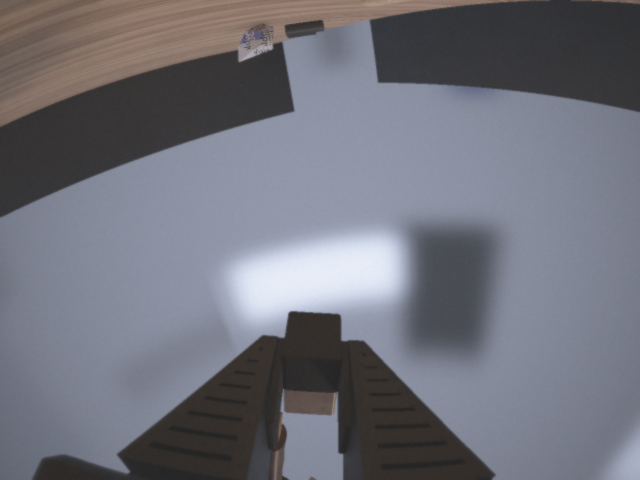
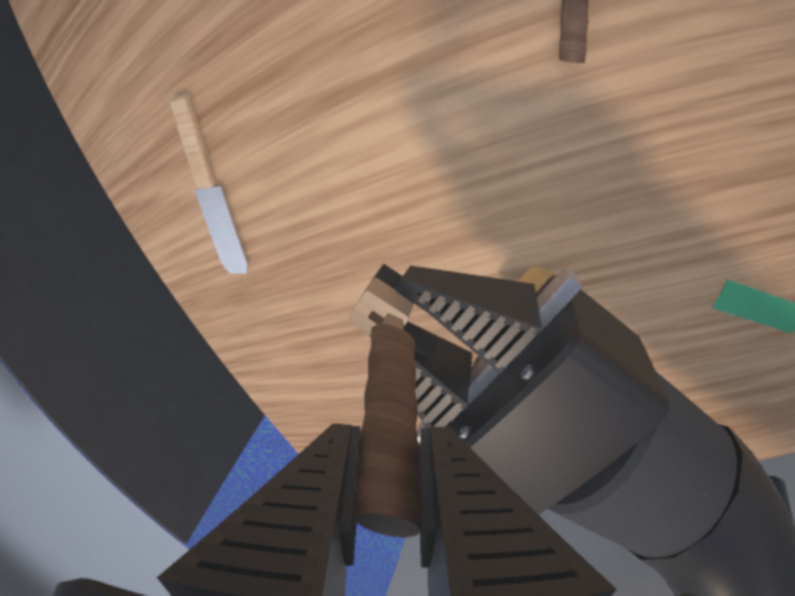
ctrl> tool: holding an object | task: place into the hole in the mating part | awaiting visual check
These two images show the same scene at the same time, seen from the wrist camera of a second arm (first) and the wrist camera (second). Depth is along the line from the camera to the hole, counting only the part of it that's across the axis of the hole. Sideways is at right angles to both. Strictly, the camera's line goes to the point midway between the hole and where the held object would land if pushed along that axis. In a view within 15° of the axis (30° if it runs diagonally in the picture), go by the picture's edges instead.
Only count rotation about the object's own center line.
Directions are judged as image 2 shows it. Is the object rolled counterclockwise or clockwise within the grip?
Clockwise
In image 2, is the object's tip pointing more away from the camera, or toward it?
Away
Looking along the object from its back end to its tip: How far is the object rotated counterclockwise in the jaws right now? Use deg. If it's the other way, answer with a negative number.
-26
